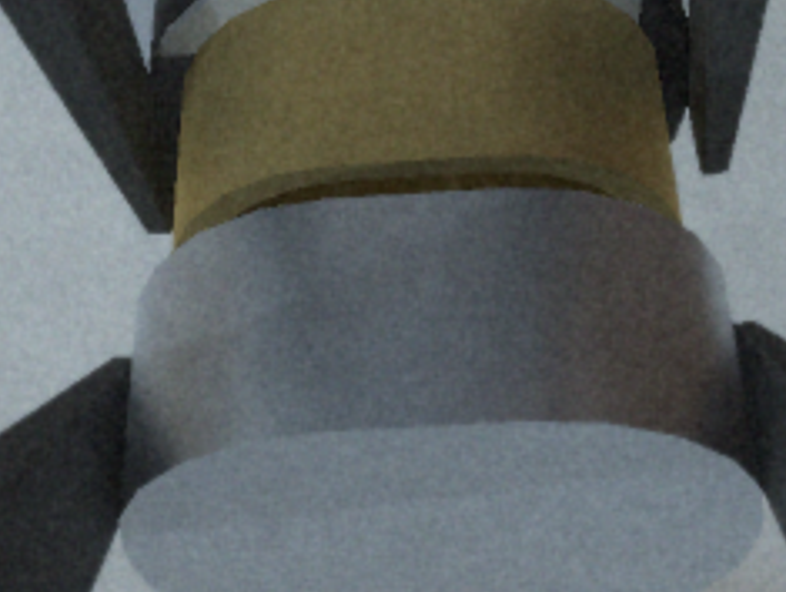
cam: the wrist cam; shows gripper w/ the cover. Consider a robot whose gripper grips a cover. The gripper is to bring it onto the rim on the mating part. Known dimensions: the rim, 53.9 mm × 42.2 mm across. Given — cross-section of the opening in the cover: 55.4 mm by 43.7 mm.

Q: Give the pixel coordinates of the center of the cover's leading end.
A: (430,328)
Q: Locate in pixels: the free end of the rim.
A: (428,280)
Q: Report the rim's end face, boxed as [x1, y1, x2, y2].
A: [171, 154, 684, 381]
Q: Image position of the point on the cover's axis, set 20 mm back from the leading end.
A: (438,507)
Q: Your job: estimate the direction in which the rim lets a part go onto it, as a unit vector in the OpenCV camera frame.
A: [-0.01, -0.81, 0.58]
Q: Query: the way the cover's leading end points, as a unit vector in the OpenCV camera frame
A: [-0.01, -0.81, 0.58]
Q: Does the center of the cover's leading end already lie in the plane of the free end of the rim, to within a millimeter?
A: No
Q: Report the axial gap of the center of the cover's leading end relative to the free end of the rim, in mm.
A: 6 mm
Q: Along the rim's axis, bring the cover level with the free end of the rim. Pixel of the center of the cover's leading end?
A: (428,280)
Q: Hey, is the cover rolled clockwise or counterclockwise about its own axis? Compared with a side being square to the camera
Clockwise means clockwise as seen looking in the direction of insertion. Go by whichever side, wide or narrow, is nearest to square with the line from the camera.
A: Counterclockwise
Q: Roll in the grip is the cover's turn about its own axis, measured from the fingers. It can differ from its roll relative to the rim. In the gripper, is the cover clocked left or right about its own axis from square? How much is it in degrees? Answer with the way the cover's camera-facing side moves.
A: 0°
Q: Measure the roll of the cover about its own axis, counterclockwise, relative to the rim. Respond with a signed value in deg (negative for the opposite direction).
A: 0
